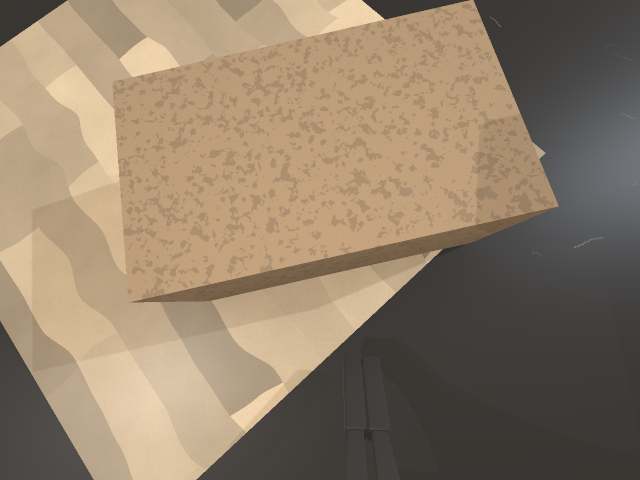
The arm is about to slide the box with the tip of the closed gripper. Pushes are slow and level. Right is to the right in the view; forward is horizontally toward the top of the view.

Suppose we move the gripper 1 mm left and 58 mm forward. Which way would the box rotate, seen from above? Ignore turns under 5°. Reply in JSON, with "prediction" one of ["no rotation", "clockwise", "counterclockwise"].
{"prediction": "counterclockwise"}

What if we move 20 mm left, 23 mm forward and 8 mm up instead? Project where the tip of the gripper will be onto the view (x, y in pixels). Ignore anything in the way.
(306, 302)
